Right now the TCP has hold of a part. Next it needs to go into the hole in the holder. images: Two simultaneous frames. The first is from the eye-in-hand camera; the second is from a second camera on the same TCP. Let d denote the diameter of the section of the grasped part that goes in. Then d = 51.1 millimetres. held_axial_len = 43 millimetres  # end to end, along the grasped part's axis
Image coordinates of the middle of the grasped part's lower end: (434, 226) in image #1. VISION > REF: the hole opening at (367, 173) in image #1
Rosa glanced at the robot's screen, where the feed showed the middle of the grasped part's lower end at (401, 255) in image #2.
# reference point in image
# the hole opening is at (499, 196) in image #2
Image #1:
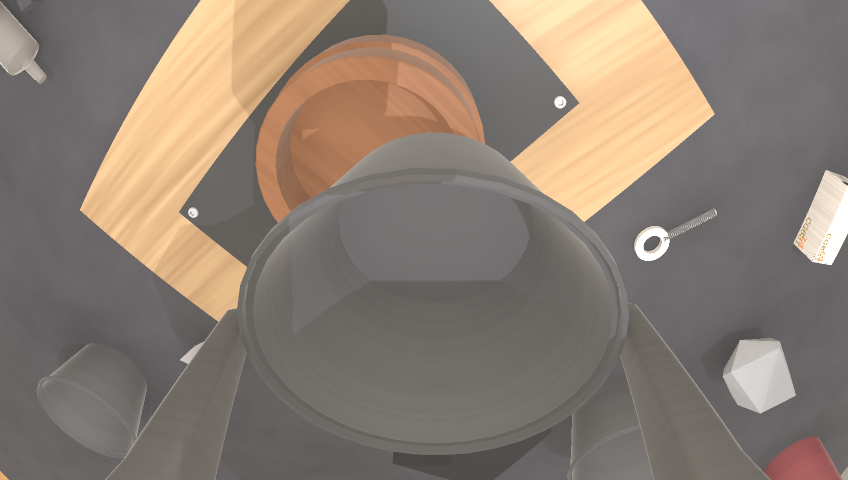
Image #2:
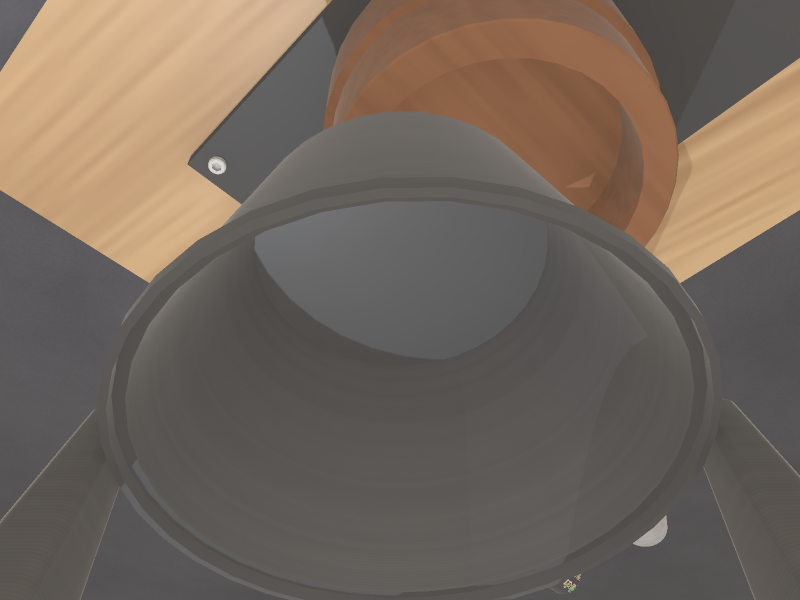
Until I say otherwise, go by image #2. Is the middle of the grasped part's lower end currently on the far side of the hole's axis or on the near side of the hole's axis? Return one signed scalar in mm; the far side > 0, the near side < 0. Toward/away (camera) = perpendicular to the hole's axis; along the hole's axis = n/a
-7.1
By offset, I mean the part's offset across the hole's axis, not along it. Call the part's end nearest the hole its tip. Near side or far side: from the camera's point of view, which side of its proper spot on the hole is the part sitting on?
Near side
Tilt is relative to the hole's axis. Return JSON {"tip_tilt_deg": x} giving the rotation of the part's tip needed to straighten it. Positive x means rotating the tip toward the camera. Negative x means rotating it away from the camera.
{"tip_tilt_deg": 3.2}
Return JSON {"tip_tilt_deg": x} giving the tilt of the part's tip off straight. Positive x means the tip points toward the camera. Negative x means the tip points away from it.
{"tip_tilt_deg": -3.2}
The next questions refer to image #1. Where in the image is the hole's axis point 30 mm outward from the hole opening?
(352, 221)
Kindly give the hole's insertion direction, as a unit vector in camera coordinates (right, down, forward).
[0.01, -0.51, 0.86]
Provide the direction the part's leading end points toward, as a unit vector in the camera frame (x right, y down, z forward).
[0.03, -0.56, 0.83]
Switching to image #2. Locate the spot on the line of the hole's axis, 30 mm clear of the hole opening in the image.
(520, 292)
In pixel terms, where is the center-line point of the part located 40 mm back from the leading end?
(410, 434)
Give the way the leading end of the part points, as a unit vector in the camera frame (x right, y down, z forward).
[-0.03, -0.61, 0.79]
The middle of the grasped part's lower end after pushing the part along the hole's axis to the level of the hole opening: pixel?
(400, 178)
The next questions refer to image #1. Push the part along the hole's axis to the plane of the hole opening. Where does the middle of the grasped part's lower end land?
(434, 186)
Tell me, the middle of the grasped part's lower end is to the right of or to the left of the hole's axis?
Right
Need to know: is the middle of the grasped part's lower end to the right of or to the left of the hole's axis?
Right
